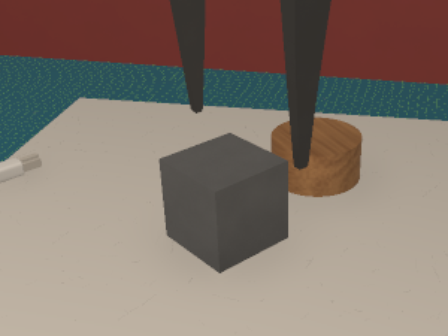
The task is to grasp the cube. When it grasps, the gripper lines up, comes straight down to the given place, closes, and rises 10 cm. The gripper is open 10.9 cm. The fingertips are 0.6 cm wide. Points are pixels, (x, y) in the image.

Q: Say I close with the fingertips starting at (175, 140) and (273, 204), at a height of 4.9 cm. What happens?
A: It's held firmly, and lifts cleanly.
